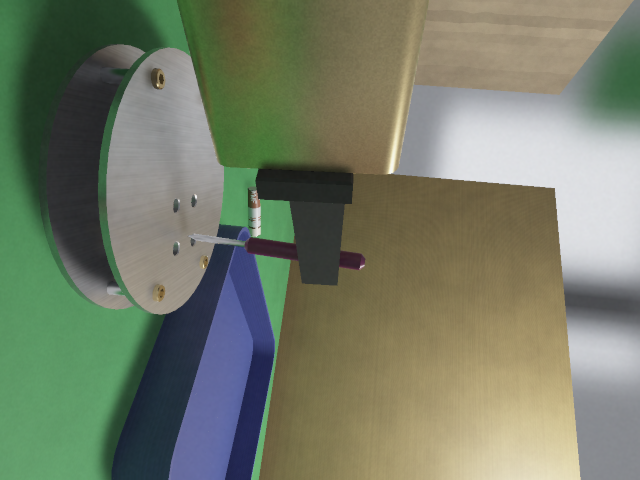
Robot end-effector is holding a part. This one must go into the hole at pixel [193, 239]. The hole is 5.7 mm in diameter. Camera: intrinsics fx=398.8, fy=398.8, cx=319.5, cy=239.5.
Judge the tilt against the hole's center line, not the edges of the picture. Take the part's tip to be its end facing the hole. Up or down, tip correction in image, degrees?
Down 3°

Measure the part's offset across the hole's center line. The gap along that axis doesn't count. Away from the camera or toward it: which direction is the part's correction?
Away from the camera.

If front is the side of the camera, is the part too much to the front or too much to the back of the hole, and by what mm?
Too much to the front, 10 mm.

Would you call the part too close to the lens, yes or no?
Yes

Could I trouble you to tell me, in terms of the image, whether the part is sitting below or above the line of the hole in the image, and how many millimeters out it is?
Above, 2 mm

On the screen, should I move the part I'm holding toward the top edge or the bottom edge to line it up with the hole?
bottom
